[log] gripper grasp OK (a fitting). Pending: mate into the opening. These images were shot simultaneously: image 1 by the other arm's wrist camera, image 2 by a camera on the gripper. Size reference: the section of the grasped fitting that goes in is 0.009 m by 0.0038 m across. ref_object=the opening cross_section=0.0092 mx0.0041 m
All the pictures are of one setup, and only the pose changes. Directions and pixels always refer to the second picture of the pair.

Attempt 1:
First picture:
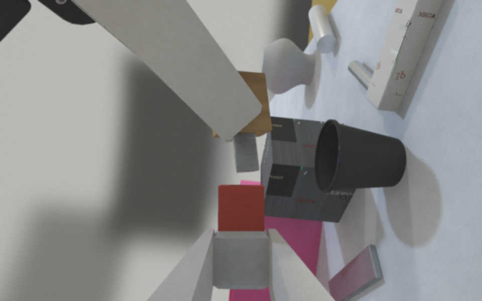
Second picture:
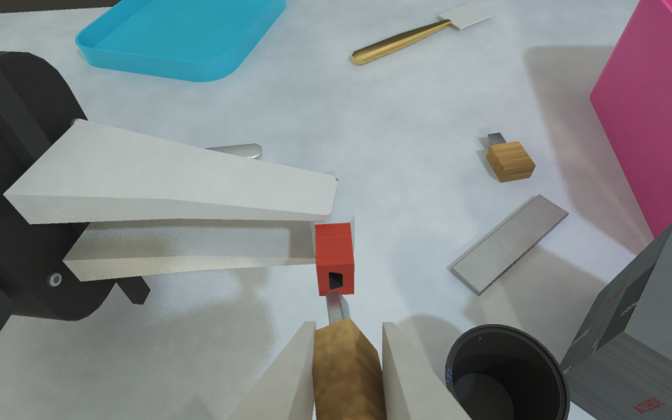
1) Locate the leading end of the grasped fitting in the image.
[337, 299]

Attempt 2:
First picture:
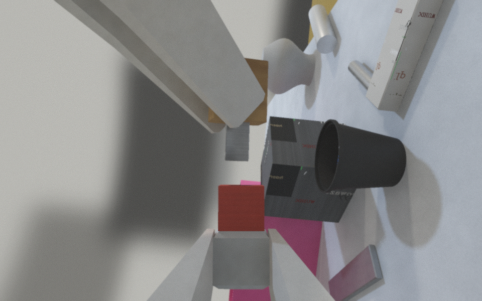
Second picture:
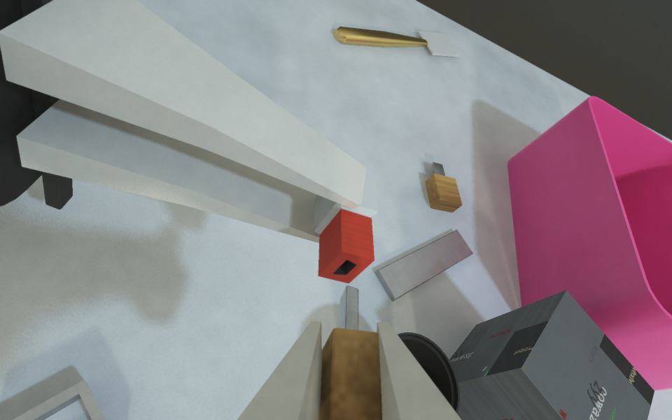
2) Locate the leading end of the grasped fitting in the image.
[349, 292]

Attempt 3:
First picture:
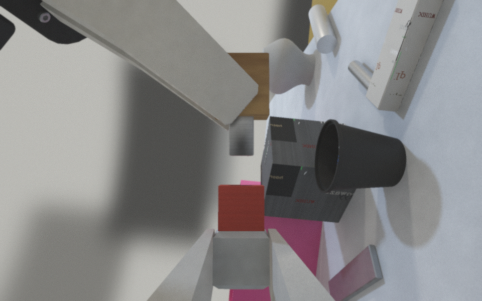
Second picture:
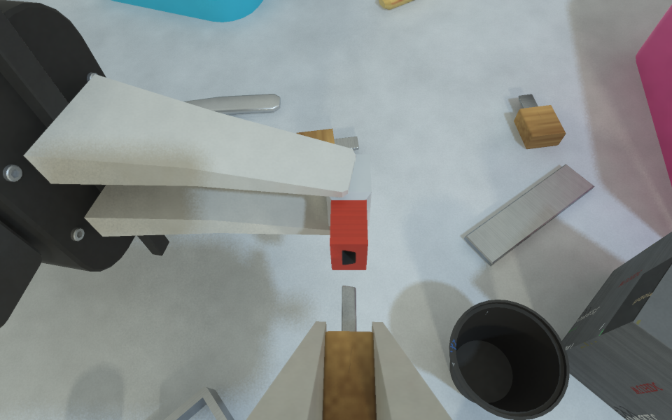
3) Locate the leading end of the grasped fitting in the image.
[349, 291]

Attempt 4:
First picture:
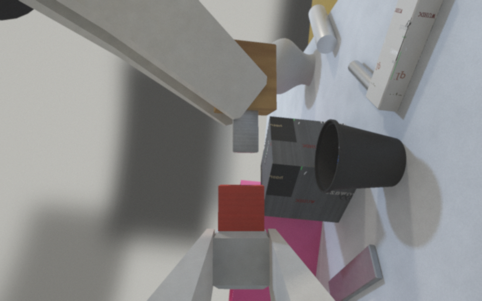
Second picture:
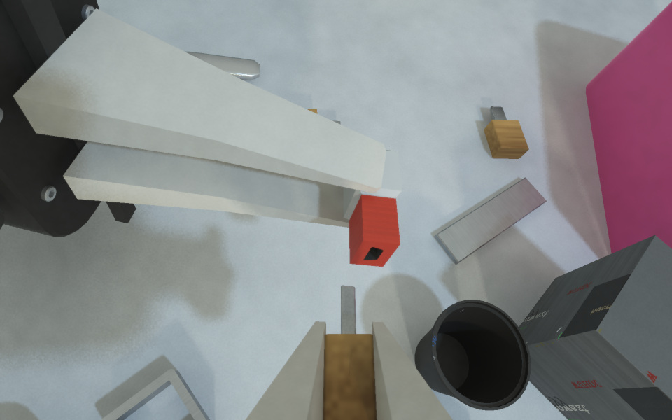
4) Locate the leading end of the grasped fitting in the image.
[348, 290]

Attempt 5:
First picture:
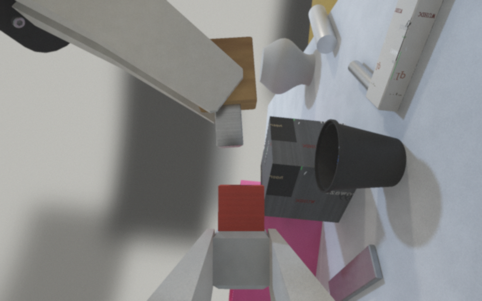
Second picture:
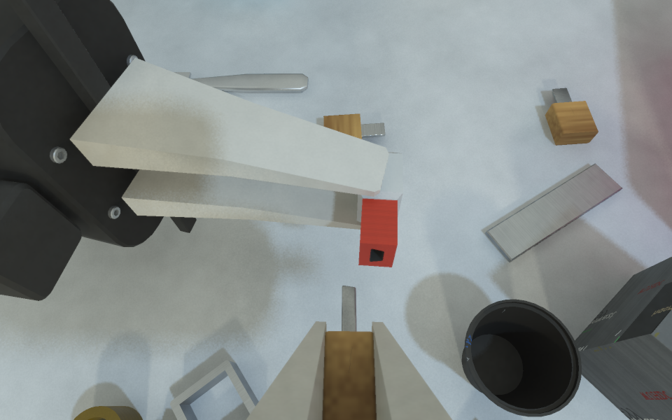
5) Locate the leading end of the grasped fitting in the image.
[349, 291]
